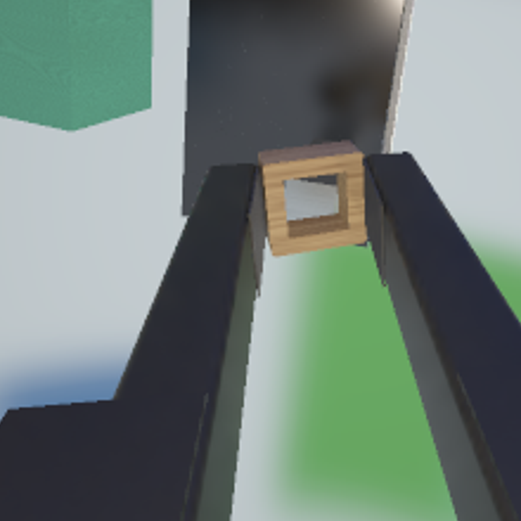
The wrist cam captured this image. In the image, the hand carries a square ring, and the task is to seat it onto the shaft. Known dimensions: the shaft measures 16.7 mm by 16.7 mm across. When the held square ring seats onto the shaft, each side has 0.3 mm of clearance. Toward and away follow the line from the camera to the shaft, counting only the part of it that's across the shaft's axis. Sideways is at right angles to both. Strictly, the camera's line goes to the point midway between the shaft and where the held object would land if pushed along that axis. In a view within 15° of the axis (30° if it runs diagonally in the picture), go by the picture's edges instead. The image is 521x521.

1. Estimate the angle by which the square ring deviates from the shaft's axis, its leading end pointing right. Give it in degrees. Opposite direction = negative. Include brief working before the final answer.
Leading end at x=308, y=190
10 mm back along its center line: x=316, y=203
If it were straight, that would be at x=302, y=202
The difference has a component of 12.8 px right
At about 3.65 px/mm, that's 12.8 / 3.65 = 3.5 mm
Its rear end leans asin(3.5 / 10) = 20° that way, so its leading end points left
=> -20
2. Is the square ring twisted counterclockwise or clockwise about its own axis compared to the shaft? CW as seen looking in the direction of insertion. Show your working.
Across its leading end, its midline runs from x=261, y=196 to x=354, y=184
Matched to the shaft, that would run from x=261, y=189 to x=353, y=191
So it's rolled about 10° counterclockwise
=> Counterclockwise
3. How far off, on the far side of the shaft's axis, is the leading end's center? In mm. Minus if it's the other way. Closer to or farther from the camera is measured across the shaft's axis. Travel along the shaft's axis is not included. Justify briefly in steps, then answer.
Leading end at x=308, y=190, shaft at x=308, y=206
Gap along the axis ≈ 19.6 mm
Pushed straight on, it lands at x=319, y=170
Its miss has a component of 36.8 px to the near side
Scale that way ≈ 2.89 px/mm
Offset = 36.8 / 2.89 = 12.7 mm
=> -12.7
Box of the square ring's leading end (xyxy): [257, 139, 355, 239]
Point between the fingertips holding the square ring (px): x=313, y=192
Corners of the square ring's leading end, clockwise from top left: x=257, y=151, x=352, y=139, x=355, y=225, x=266, y=239
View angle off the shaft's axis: 23°
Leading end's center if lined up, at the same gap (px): x=296, y=229
